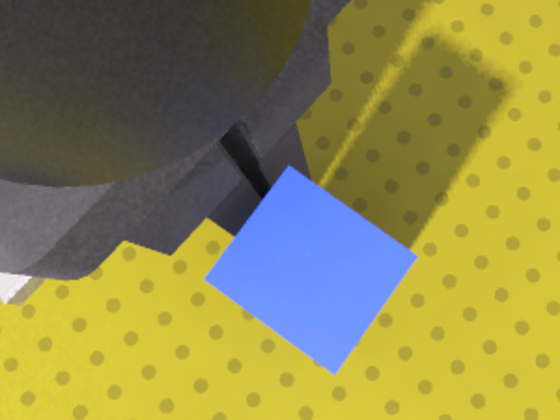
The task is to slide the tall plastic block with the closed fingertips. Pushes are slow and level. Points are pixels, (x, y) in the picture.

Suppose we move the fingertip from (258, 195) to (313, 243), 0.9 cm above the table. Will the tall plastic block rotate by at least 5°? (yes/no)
yes
